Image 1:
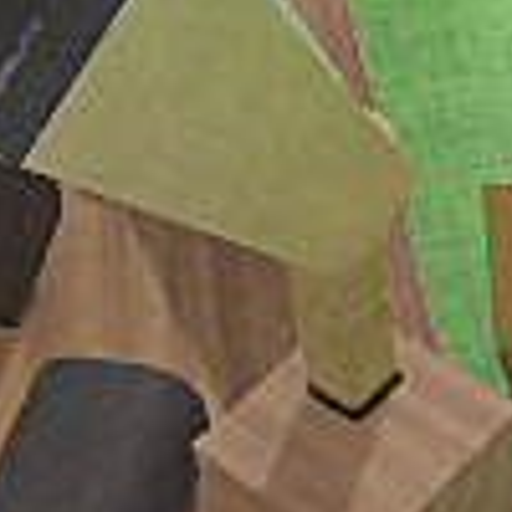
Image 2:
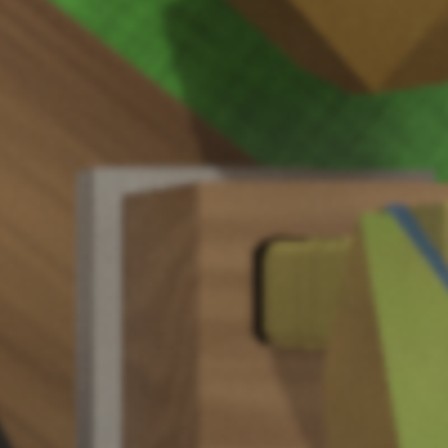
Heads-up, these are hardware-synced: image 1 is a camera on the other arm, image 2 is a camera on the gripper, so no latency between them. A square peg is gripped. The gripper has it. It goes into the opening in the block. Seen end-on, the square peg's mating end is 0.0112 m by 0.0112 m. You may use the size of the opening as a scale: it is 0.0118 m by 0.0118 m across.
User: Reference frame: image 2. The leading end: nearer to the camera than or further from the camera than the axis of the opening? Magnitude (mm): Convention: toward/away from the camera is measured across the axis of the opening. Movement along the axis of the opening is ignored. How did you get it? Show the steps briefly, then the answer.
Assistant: Image 2: leading end at (317, 294), opening at (309, 294)
Image 1: leading end at (352, 371), opening at (353, 381)
Let g be the gap along the axis, d the offset away from image 2's camera, and s the offset downward in image 2
s ≈ 0.0 mm
In image 2 it looks 0.8 mm out along the axis: 0.32 g + 0.95 d = 0.8
In image 1 it looks 1.6 mm out along the axis: 0.62 g - 0.61 d - 0.5 s = 1.6
Solving: g = 2.6 mm, d = 0.0 mm
So: 0.0 mm
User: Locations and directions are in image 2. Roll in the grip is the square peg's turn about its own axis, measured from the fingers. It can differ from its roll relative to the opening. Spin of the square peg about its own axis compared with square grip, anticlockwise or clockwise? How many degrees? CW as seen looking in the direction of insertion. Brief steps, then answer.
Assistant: Across its leading end, its midline runs from (317, 346) to (317, 242)
Square in the fingers, that would run from (317, 346) to (317, 242)
So it's rolled about 0°
So: 0 degrees
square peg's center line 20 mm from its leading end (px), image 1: (338, 288)
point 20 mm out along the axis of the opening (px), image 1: (340, 300)
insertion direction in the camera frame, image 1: [0.03, 0.71, 0.71]
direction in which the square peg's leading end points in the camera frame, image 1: [0.03, 0.71, 0.71]
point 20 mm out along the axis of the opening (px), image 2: (378, 295)
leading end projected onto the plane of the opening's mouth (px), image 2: (309, 294)
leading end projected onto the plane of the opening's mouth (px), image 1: (353, 381)
